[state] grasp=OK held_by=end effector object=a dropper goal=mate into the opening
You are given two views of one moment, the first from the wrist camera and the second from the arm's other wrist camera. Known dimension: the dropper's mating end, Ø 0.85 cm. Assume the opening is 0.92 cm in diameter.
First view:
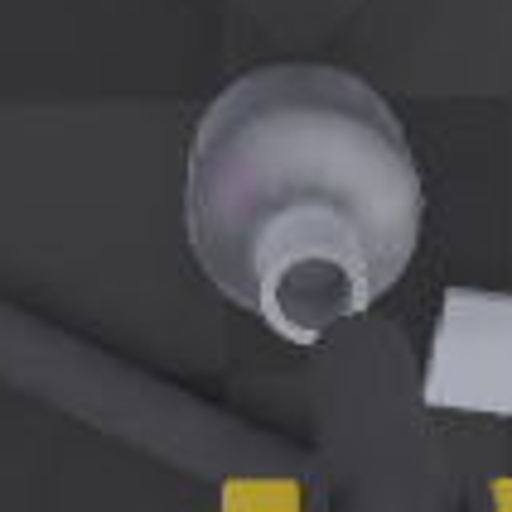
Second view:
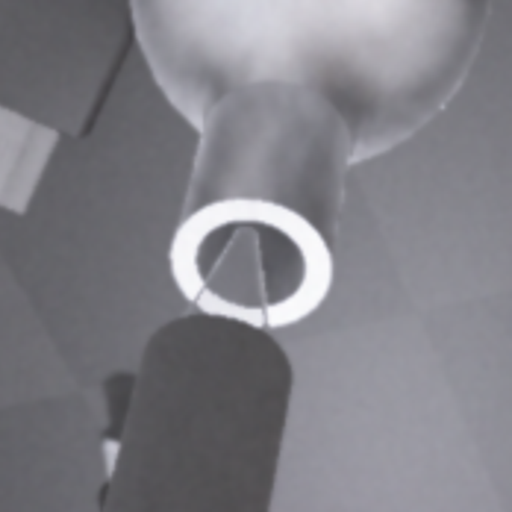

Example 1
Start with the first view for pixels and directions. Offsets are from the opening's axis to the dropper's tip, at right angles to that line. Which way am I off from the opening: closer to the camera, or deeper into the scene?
Deeper into the scene.
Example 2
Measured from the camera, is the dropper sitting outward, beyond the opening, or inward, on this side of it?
Outward
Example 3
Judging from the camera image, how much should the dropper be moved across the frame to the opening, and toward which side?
4 mm toward the left
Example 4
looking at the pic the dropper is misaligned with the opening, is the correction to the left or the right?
to the left
